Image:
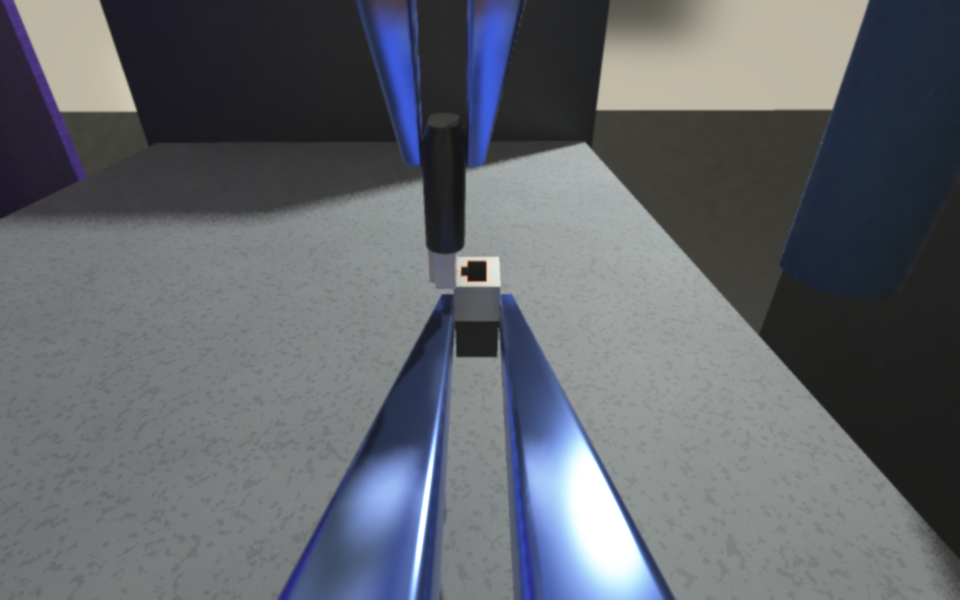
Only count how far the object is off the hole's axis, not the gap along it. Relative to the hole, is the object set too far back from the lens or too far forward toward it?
Too far forward toward the lens, 6.6 mm.

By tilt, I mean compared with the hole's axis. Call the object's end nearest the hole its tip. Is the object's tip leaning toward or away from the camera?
It's leaning toward the camera.

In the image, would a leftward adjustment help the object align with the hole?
No
